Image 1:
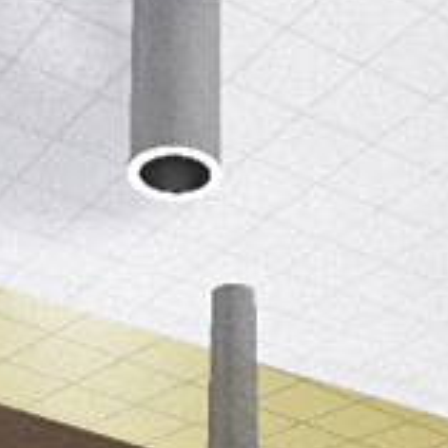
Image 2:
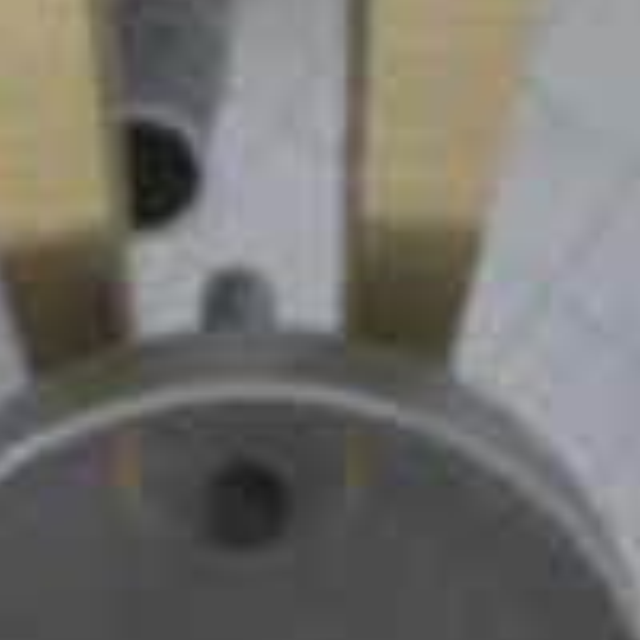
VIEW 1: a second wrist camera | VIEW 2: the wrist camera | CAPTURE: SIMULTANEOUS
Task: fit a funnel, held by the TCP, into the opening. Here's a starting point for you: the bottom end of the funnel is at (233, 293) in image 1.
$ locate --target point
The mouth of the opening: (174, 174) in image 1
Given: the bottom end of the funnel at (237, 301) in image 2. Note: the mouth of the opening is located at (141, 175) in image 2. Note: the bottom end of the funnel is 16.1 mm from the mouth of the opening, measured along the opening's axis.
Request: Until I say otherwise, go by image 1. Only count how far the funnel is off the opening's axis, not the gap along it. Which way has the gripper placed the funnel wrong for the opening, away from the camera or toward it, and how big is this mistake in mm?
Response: Away from the camera, 7 mm.

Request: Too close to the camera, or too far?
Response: Too far.
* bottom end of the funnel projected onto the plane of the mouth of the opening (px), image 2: (236, 247)
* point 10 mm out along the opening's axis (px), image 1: (174, 233)
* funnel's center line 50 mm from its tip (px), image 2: (244, 519)

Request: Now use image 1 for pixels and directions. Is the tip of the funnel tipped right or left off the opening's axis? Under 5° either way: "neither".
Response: neither
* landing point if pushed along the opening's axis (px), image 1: (233, 201)
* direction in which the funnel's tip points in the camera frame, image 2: [-0.01, -0.38, 0.92]
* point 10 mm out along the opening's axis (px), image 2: (139, 205)
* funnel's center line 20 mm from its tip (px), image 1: (233, 412)
